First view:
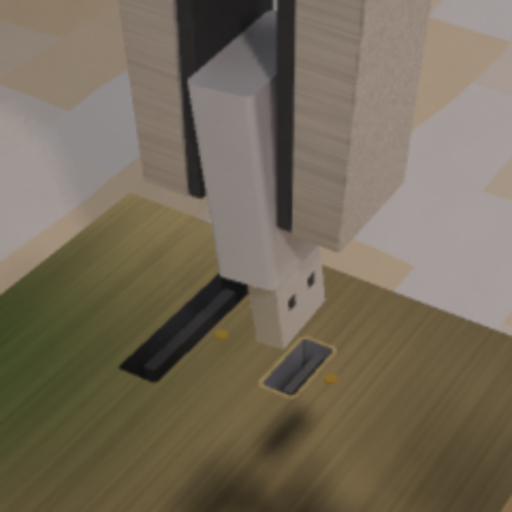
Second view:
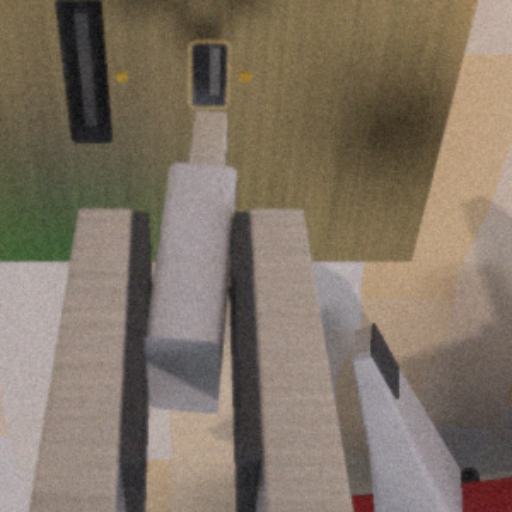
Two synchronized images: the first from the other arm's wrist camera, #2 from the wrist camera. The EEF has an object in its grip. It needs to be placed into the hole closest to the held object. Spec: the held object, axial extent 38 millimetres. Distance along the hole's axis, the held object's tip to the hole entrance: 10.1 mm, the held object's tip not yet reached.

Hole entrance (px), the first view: [298, 366]
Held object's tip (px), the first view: [291, 321]
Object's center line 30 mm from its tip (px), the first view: [267, 117]
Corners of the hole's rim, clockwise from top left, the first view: [304, 337], [334, 350], [292, 397], [260, 384]
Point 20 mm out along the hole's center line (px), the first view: [303, 248]
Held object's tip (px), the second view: [210, 137]
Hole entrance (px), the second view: [209, 75]
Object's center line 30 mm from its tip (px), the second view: [189, 319]
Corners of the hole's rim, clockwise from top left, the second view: [191, 43], [228, 43], [225, 106], [191, 106]
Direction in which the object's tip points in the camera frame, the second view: [0.10, -0.74, 0.66]
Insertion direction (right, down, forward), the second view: [0.00, -0.69, 0.72]
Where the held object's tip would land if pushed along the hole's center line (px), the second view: [209, 90]
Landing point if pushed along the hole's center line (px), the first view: [289, 378]
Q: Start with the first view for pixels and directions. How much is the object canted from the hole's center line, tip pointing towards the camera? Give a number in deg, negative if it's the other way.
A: -1
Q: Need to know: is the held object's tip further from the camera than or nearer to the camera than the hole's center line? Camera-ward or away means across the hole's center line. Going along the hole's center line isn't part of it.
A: Nearer
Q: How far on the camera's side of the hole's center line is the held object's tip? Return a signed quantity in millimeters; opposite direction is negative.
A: 3
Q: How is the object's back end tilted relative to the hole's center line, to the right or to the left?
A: Left
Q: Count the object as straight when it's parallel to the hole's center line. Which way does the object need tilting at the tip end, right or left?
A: Left
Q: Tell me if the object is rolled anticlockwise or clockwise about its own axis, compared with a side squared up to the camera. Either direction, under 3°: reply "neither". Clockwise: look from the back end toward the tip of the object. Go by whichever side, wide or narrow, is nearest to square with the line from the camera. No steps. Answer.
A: Clockwise
